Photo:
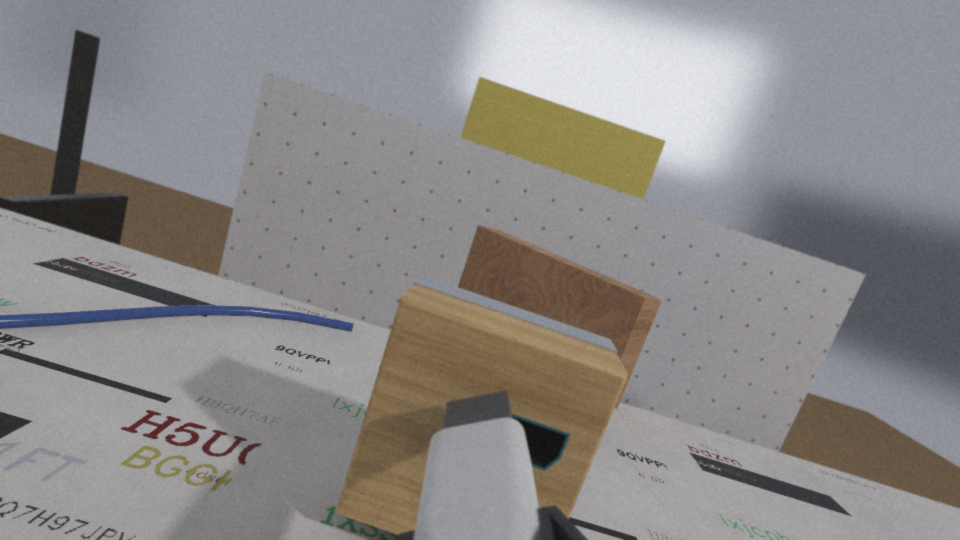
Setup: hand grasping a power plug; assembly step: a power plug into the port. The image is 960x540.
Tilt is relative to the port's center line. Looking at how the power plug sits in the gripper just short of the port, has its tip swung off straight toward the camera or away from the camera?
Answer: Its tip has swung 5° toward the camera.

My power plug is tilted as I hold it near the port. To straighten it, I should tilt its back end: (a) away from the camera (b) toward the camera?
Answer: b

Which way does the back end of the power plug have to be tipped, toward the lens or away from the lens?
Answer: Toward the lens

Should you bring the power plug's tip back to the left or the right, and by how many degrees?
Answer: The right, 5°

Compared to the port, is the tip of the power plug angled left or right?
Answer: Left.

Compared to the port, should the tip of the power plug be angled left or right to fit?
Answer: Right.

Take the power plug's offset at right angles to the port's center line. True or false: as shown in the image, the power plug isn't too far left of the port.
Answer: False

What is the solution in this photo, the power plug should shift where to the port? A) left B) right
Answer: B

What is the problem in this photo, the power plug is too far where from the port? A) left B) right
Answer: A

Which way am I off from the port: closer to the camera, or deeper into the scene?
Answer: Closer to the camera.

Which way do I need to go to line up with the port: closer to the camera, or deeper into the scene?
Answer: Deeper into the scene.

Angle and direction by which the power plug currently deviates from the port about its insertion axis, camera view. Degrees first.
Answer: 30° counterclockwise
